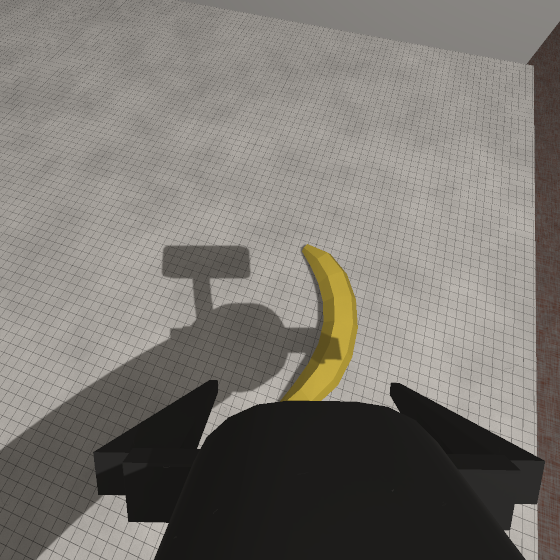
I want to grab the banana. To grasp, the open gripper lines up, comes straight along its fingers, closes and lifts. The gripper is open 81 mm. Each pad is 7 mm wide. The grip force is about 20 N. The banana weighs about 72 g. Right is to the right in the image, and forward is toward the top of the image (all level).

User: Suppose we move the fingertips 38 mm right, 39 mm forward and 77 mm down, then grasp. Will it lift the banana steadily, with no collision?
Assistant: No

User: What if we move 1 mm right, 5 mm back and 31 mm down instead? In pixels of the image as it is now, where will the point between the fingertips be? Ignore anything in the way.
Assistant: (301, 394)

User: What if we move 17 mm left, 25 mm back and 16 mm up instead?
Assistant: (264, 458)

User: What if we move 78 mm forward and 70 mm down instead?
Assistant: (294, 282)

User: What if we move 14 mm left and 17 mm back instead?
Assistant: (272, 428)

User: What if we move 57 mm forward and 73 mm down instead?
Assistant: (294, 308)

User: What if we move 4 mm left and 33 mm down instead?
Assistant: (293, 385)

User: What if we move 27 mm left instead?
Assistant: (245, 387)

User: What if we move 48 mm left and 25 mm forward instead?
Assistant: (206, 333)
